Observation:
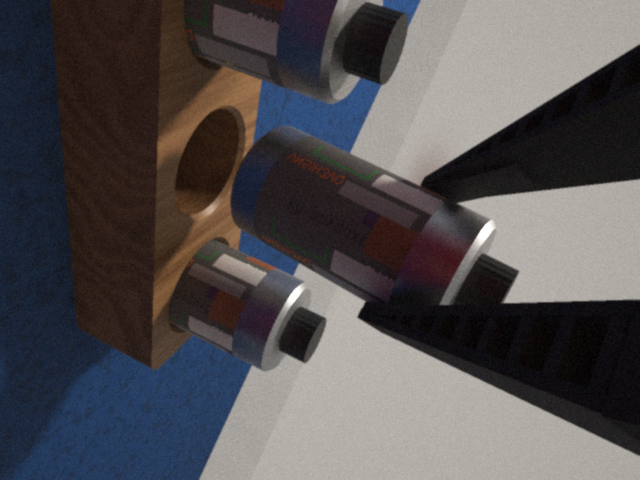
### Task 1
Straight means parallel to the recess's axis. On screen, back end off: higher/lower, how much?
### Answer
Lower, 4.5°

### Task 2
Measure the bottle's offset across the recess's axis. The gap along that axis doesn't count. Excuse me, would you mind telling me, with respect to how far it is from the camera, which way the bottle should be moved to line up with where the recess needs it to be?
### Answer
Farther from the camera

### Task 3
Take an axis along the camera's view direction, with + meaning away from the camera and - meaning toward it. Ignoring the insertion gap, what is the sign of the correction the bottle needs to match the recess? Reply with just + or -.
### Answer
+

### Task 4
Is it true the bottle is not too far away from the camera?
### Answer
Yes

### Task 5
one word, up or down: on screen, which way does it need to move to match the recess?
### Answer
down

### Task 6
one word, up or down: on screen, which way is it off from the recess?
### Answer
up

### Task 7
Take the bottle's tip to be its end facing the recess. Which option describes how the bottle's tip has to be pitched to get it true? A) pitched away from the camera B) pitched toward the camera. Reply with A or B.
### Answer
B

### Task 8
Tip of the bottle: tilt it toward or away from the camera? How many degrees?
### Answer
Toward, 7.2°
